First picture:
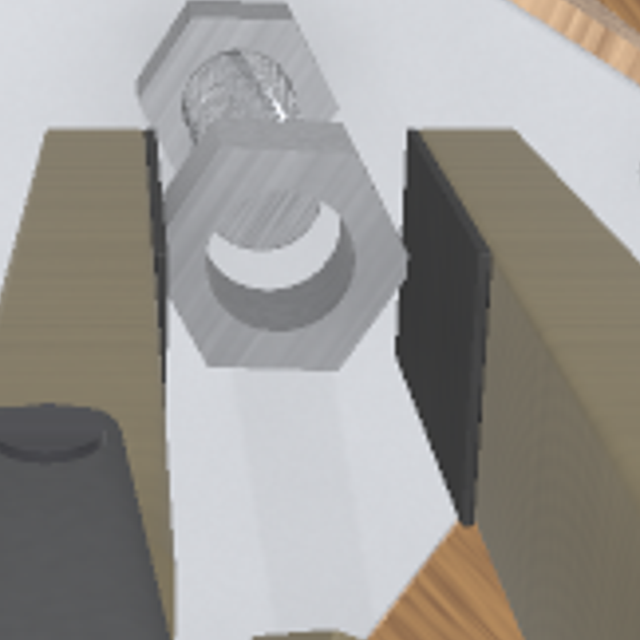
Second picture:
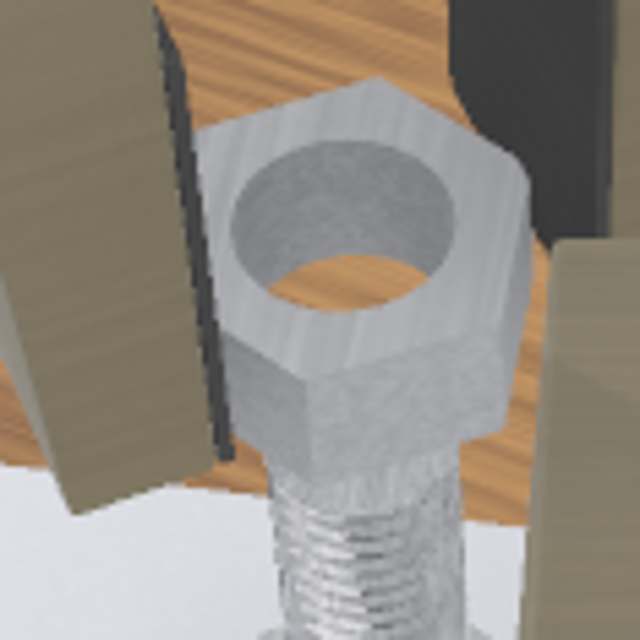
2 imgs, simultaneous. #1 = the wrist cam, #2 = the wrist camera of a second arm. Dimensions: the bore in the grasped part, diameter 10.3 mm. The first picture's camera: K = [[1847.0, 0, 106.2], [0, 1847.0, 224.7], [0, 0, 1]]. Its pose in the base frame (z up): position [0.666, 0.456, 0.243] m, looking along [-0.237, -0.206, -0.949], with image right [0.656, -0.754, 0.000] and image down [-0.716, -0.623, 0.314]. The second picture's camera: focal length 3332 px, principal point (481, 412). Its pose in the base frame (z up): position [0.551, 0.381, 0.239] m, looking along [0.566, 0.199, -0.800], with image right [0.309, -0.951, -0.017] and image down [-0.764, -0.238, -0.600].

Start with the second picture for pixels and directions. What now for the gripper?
It's lined up and straight, so slide it straight on.

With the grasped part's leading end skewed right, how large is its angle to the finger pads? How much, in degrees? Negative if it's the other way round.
0
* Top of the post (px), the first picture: (262, 193)
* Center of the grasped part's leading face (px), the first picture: (270, 223)
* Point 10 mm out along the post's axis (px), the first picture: (273, 234)
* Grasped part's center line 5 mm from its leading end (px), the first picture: (276, 245)
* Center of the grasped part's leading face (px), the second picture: (352, 337)
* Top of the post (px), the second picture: (360, 433)
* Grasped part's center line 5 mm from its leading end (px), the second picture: (347, 271)
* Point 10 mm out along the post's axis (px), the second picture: (351, 308)
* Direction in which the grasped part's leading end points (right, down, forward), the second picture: [0.02, 0.60, 0.80]
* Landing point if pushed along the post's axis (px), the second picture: (360, 432)
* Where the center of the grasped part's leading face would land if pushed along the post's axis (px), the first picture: (262, 192)
